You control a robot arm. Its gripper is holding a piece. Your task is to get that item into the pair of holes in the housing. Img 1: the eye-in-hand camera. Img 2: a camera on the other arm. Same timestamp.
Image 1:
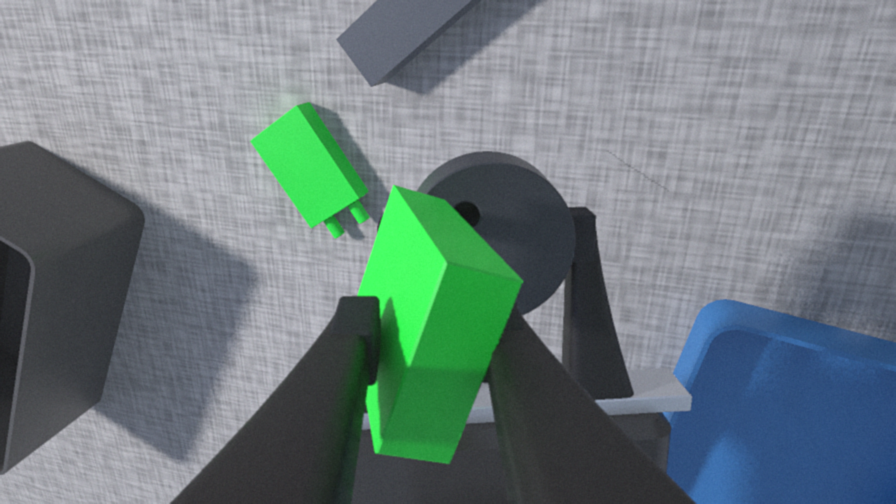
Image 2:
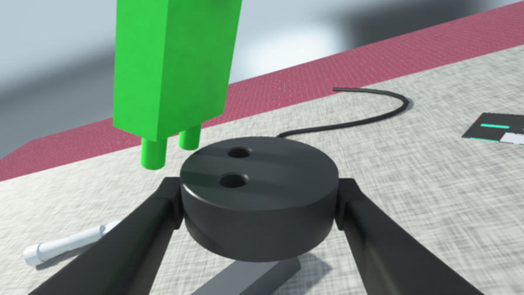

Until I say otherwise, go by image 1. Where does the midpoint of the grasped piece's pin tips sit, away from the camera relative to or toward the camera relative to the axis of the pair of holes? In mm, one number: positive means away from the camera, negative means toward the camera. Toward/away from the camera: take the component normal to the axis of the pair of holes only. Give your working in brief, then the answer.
Image 1: tip at (390,243), pair of holes at (465,247)
Image 2: tip at (171,155), pair of holes at (236,164)
Let g be the gap along the axis, d the offset away from image 1's camera, and s the offset to the right in image 1
s ≈ -20.6 mm
In image 1 it looks -5.3 mm out along the axis: 0.36 g + 0.92 d + 0.17 s = -5.3
In image 2 it looks 3.5 mm out along the axis: 0.89 g - 0.45 d - 0.05 s = 3.5
Solving: g = 1.5 mm, d = -2.5 mm
Final answer: -2.5

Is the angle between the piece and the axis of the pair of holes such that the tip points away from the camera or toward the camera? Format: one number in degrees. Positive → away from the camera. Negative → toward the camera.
+2

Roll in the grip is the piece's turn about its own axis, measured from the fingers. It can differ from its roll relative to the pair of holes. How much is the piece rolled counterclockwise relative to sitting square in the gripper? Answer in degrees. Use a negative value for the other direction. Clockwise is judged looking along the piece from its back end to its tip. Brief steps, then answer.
Across its tip, its midline runs from (379,240) to (401,246)
Square in the fingers, that would run from (378,243) to (402,242)
So it's rolled about 20° clockwise
Final answer: -20

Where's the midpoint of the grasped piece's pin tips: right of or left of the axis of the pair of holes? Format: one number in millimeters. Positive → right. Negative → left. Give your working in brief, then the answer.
Tip at (390,243), pair of holes at (465,247)
Gap along the axis ≈ 1.5 mm
Pushed straight in, it lands at (390,241)
Its miss has a component of 74.5 px left
Scale that way ≈ 3.62 px/mm
Offset = 74.5 / 3.62 = 20.6 mm
Final answer: -20.6

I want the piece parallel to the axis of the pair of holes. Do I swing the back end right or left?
Left

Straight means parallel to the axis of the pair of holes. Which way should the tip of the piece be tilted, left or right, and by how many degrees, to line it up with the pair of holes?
Right, 11 degrees

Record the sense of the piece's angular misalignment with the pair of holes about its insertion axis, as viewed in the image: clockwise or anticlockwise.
clockwise

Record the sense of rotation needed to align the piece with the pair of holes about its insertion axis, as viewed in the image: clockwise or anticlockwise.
anticlockwise

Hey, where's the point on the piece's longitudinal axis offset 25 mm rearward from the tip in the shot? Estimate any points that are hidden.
(405,275)

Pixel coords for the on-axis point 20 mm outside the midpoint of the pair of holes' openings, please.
(471,276)

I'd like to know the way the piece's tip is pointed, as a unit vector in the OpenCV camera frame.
[-0.23, -0.32, 0.92]

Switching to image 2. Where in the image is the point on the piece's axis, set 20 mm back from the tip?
(178,94)

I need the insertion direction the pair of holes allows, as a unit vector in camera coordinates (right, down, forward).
[-0.01, 0.91, 0.41]

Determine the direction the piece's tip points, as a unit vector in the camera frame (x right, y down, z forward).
[-0.20, 0.90, 0.38]

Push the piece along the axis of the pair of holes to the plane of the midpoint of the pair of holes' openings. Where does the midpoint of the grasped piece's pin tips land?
(172,159)
